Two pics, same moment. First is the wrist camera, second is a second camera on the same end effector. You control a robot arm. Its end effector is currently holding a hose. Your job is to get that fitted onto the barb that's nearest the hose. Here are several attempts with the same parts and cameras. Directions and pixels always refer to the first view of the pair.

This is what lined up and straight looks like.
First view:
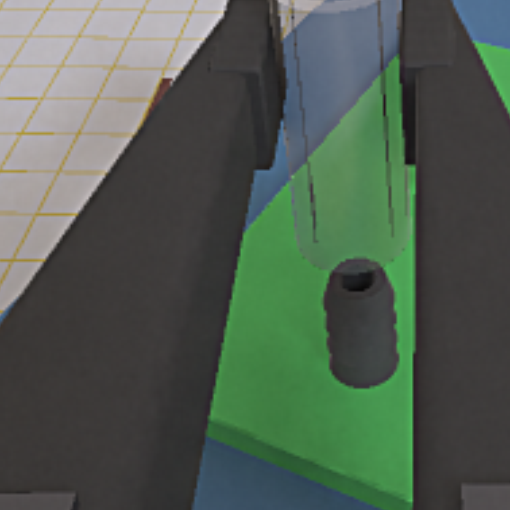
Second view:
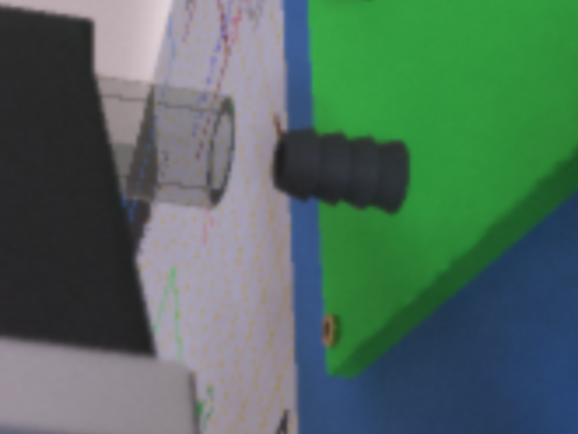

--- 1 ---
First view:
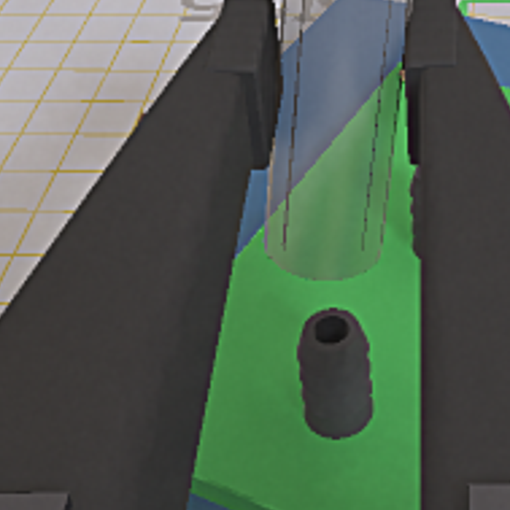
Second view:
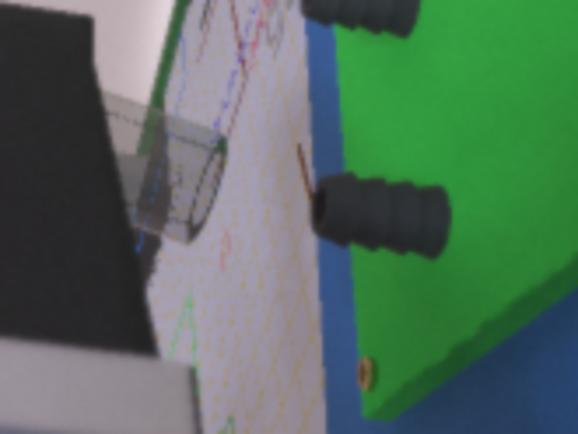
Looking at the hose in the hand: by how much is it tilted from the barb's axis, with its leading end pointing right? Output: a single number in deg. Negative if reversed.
-9
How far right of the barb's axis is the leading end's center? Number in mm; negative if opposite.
0.0
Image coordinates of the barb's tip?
[331, 329]

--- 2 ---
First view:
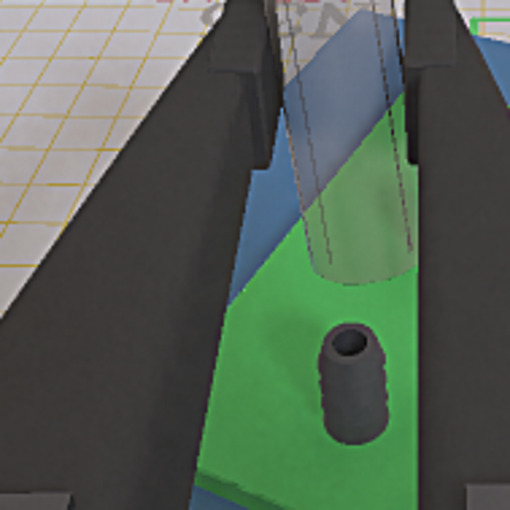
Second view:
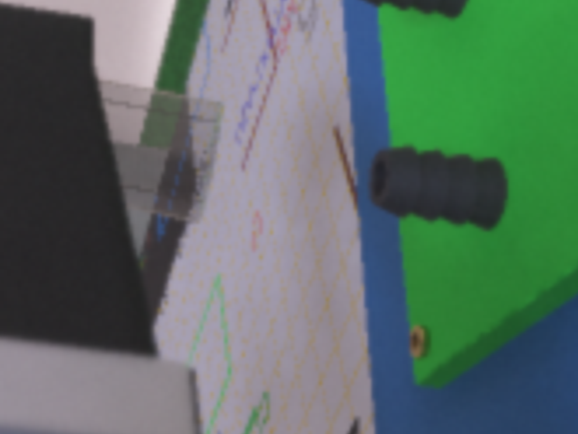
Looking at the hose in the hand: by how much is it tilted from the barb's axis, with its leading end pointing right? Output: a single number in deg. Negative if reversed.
4
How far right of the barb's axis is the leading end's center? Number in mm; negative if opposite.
4.2
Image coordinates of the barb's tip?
[349, 342]
